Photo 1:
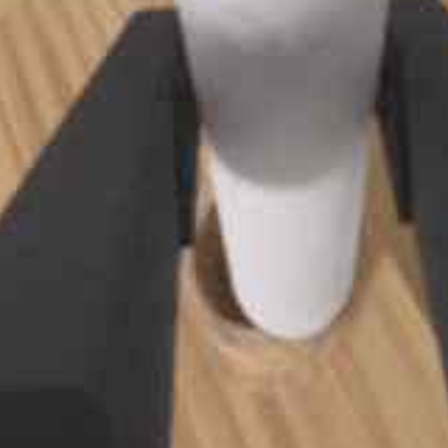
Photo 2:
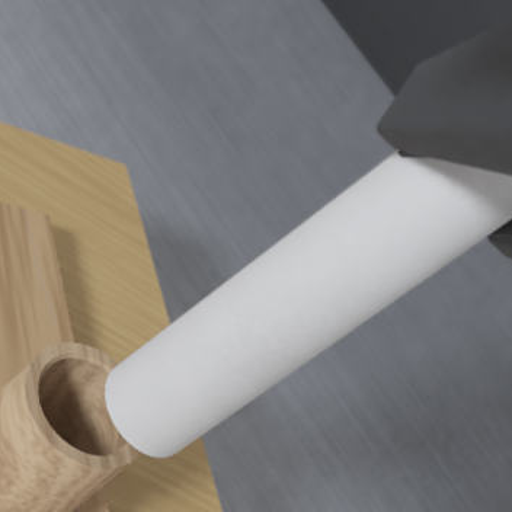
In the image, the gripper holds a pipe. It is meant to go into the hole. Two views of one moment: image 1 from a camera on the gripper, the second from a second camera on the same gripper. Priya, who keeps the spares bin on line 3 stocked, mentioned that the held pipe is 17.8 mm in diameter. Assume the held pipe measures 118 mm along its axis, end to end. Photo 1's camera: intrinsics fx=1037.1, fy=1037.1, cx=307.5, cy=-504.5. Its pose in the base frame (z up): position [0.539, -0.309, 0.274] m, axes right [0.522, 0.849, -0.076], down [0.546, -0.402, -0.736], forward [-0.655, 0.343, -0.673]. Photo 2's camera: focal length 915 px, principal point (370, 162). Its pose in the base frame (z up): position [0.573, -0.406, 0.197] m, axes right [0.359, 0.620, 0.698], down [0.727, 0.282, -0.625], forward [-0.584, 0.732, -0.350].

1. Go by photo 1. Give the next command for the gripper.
Swing the pipe's rear end 4.5 degrees left, pivoting on its tip. Shift the pipe 6.4 mm left and 3.6 mm up in the image. Then push it straight in.
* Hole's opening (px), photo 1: (257, 247)
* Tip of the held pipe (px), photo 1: (292, 260)
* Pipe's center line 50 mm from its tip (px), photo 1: (288, 151)
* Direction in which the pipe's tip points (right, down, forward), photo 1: [0.00, 0.74, 0.67]
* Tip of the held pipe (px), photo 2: (147, 408)
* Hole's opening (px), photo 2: (90, 403)
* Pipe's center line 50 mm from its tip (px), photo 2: (368, 246)
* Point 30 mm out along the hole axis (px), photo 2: (198, 305)
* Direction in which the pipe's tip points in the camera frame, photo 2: [-0.75, 0.58, 0.32]
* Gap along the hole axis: 9.4 mm
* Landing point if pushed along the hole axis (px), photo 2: (113, 437)
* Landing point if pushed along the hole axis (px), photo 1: (298, 275)
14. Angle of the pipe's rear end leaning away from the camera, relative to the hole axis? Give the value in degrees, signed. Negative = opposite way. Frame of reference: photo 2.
1.9
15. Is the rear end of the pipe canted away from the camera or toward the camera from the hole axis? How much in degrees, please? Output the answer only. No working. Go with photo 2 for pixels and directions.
Away, 1.9 degrees
